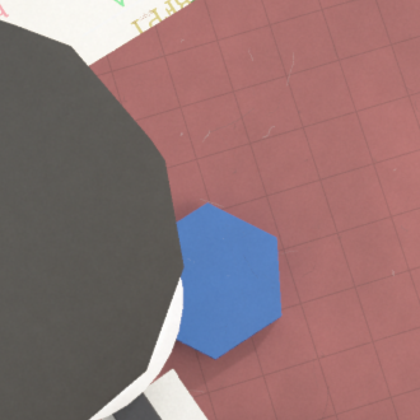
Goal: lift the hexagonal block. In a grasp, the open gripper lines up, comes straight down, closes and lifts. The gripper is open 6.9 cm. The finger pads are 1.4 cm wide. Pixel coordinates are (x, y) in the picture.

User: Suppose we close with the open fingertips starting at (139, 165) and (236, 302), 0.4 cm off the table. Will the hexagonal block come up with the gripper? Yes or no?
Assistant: No
